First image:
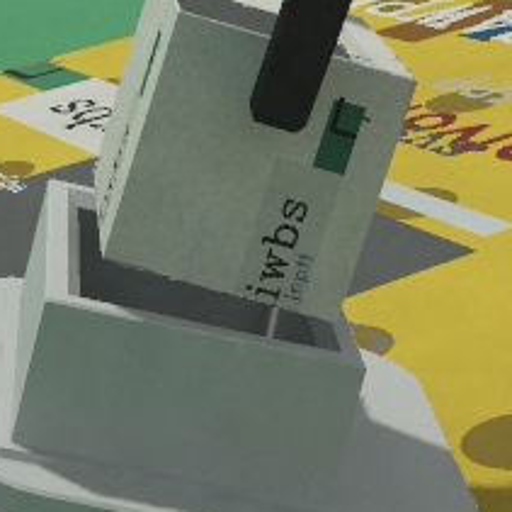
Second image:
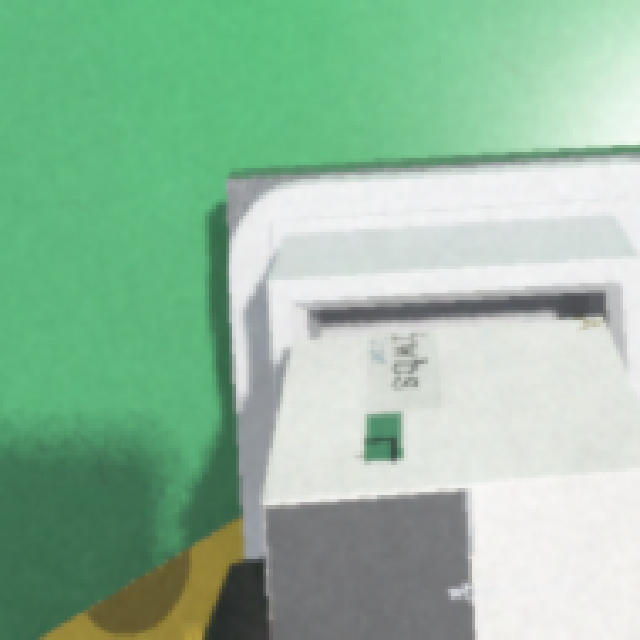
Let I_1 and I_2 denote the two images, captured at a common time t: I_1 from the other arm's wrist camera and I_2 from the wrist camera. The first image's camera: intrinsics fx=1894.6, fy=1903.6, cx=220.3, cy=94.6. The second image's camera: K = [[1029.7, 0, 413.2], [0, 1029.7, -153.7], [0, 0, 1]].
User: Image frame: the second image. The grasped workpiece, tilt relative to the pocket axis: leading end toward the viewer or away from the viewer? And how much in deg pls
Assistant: Toward, 3°
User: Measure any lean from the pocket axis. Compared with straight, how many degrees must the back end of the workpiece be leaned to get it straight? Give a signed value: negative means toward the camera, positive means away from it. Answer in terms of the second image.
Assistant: -3°
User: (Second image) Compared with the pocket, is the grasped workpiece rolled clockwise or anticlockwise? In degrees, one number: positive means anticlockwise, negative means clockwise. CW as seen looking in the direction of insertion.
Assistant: 0
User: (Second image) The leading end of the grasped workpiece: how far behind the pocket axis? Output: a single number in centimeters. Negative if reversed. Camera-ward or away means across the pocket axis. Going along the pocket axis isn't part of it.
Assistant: +0.06
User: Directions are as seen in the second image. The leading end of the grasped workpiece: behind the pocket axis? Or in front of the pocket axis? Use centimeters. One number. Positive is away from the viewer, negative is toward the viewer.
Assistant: +0.06
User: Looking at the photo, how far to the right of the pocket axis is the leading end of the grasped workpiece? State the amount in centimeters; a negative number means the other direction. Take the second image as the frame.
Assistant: -0.13
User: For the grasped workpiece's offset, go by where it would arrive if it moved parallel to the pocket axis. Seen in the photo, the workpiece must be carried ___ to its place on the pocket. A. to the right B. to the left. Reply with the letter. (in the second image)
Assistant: A
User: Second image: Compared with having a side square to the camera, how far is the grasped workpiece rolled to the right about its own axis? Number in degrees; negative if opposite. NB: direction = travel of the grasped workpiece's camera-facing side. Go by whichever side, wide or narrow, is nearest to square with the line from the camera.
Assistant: +2
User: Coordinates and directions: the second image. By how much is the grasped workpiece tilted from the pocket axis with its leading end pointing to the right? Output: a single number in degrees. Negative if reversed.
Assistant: -1
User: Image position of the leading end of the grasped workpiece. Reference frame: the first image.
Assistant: [206, 243]
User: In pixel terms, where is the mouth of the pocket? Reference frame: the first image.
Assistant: [195, 264]
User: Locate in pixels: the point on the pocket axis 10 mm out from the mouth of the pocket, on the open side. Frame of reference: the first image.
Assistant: [212, 196]
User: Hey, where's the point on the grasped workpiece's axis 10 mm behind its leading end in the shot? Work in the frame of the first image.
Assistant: [227, 175]
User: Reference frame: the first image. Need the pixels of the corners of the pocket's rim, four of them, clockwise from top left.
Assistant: [81, 194], [288, 240], [325, 344], [83, 292]
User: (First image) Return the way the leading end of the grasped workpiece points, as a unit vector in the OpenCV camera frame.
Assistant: [-0.30, 0.94, 0.19]
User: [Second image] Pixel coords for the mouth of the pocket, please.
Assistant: [464, 425]
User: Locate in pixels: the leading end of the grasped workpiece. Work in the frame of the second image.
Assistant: [455, 444]
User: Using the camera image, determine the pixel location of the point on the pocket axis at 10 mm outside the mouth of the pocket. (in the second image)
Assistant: [467, 466]
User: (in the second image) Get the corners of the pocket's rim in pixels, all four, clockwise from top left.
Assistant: [304, 316], [608, 296], [625, 536], [318, 555]
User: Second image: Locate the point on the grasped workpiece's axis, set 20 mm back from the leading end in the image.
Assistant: [467, 548]
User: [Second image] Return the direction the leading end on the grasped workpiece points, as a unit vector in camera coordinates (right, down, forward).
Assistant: [-0.02, -0.01, 1.00]
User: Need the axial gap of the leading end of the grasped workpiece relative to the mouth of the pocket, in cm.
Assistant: 0.37 cm
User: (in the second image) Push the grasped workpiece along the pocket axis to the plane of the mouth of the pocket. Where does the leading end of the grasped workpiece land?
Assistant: [454, 430]
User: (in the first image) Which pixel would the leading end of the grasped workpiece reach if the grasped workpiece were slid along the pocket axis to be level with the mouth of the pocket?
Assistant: [199, 268]
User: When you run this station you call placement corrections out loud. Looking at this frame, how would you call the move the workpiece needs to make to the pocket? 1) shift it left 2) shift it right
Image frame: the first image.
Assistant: 1
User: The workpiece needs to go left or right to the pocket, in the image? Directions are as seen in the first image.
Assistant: Left
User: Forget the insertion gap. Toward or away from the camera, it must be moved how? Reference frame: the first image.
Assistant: Away from the camera
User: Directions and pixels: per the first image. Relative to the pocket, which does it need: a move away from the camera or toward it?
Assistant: away
